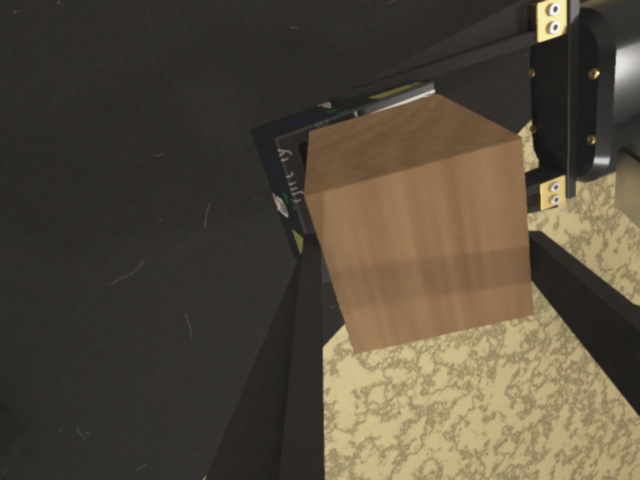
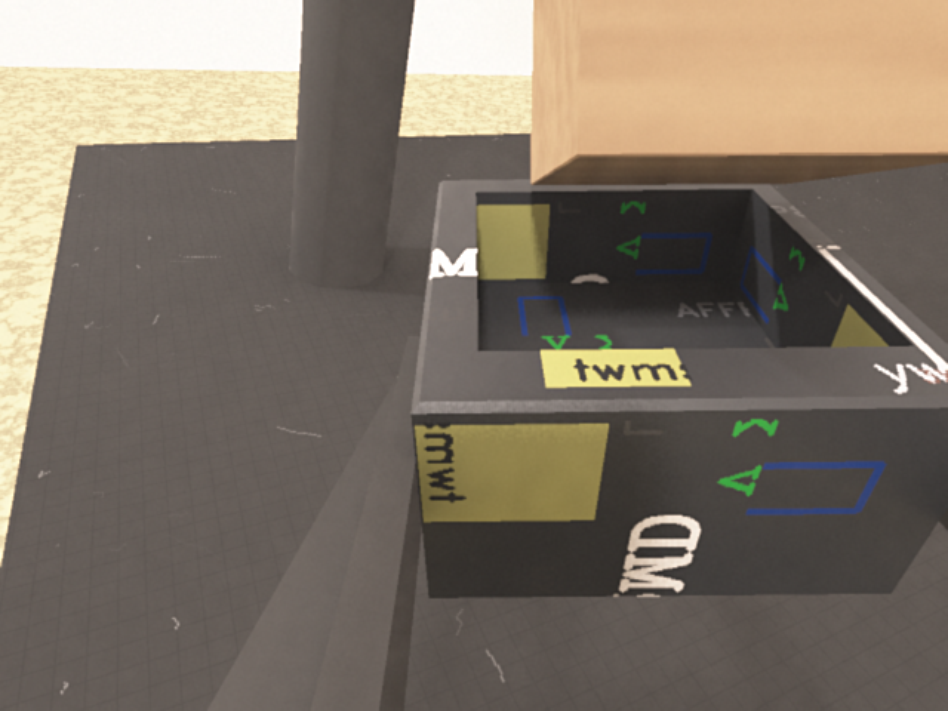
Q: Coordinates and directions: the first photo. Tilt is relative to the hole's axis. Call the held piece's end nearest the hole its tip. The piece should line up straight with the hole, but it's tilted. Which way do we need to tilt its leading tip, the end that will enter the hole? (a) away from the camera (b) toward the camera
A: b

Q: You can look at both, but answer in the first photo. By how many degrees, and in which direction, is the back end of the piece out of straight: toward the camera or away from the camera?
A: 19°, toward the camera

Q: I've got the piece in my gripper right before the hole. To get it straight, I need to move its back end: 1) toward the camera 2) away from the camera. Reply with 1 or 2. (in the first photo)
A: 2

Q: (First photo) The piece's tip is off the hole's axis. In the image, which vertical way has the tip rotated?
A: Up

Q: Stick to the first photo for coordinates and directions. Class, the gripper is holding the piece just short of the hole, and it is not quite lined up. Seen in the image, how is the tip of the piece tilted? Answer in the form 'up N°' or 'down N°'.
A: up 14°

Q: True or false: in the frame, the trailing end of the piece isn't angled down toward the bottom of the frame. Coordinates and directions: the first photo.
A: False

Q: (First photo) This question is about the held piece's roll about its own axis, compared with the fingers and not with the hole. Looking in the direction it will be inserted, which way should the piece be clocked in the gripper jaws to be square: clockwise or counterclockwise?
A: Clockwise

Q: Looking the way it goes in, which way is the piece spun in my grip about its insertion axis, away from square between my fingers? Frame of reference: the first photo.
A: Counterclockwise

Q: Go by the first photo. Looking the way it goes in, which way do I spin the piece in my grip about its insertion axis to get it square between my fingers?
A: Clockwise

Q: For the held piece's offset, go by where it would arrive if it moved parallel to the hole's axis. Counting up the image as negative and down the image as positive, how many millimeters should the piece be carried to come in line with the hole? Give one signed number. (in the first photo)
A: +6.7 mm

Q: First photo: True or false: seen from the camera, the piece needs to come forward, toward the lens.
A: False

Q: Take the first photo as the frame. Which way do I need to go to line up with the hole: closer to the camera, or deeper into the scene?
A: Deeper into the scene.
